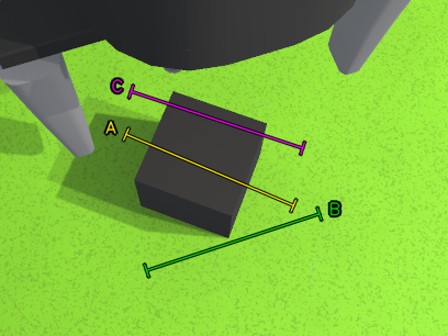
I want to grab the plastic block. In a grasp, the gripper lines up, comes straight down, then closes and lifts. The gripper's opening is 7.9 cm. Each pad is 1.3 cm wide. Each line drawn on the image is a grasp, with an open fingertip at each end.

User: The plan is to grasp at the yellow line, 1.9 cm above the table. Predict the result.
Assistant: It's held firmly, and lifts cleanly.
